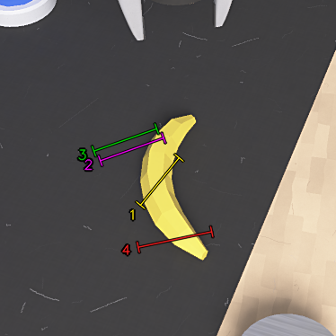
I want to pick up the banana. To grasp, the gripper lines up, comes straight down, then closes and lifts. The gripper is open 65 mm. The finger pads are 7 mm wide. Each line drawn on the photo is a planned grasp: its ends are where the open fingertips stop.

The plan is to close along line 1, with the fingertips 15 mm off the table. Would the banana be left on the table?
Yes
